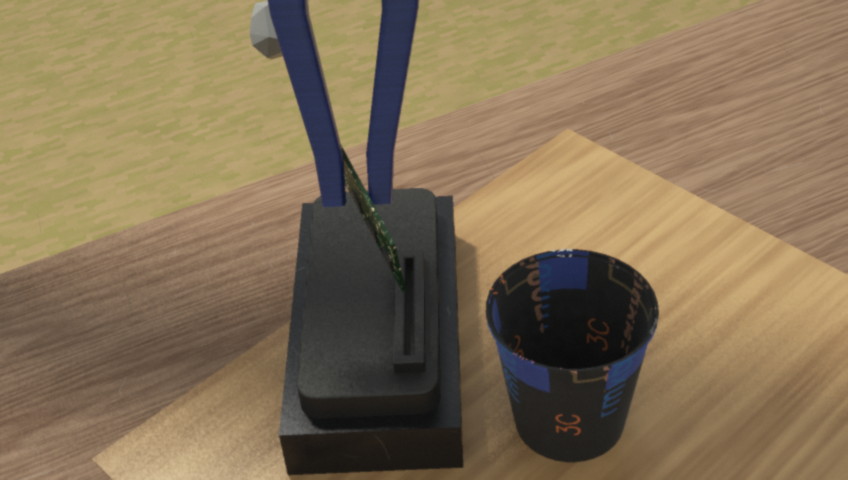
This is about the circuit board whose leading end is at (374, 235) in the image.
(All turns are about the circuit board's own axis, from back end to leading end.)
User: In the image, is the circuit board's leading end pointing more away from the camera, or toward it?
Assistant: Away
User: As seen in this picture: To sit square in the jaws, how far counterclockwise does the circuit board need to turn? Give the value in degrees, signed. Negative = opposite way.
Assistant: -24
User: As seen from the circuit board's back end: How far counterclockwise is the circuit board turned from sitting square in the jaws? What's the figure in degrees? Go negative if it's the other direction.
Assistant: +24
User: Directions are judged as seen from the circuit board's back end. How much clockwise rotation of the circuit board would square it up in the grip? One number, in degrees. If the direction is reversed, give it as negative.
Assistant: +24
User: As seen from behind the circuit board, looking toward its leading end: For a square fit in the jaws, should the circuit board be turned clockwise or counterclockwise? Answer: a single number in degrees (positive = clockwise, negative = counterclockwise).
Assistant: +24
